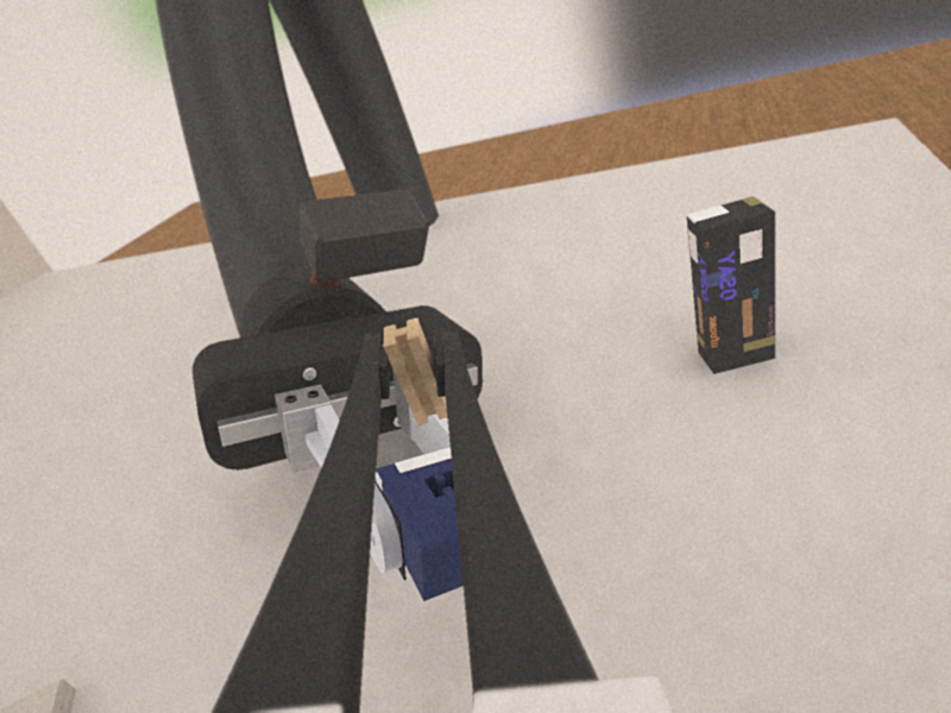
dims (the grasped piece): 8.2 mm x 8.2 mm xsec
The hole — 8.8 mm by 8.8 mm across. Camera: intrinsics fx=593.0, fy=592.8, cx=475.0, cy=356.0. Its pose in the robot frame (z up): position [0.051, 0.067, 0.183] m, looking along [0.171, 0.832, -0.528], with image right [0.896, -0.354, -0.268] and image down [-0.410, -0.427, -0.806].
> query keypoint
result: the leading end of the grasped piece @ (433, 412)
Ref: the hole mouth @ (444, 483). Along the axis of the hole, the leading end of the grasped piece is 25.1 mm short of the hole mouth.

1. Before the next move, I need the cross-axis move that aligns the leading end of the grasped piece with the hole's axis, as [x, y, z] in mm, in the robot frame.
[2.8, 2.1, -0.9]
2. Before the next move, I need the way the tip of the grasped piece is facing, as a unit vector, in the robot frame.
[0.01, 0.04, -1.00]
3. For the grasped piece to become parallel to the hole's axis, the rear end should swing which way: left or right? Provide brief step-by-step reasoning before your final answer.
Tip at (433, 412)
20 mm back along its center line: (407, 349)
If it were straight, that would be at (431, 340)
The difference has a component of 23.3 px left
At about 4.27 px/mm, that's 23.3 / 4.27 = 5.5 mm
Its rear end leans asin(5.5 / 20) = 16° that way, so its tip points right
=> right
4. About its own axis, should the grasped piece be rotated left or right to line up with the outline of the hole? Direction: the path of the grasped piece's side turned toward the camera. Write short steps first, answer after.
Across its tip, its midline runs from (417, 416) to (449, 407)
Matched to the hole, that would run from (419, 419) to (447, 404)
So it's rolled about 21° left
=> right
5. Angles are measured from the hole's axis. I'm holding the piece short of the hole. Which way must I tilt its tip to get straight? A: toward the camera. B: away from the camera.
A
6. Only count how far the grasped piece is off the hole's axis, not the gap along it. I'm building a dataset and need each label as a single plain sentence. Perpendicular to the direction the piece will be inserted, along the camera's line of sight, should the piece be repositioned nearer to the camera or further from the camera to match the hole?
It should be repositioned further from the camera.
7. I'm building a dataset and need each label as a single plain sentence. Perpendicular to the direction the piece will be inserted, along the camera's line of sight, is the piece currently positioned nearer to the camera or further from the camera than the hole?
It is positioned nearer to the camera.
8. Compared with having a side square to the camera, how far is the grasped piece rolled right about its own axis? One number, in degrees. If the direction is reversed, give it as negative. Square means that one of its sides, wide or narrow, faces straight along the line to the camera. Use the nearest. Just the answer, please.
-11
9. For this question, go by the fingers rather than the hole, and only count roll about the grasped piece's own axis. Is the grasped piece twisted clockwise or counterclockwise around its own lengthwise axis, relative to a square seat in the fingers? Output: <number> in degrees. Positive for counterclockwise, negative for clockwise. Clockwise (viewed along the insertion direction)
1
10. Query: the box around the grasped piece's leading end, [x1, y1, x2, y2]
[417, 397, 449, 427]
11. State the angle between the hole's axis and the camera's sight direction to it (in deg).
51
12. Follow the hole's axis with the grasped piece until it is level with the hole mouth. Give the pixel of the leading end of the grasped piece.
(436, 490)
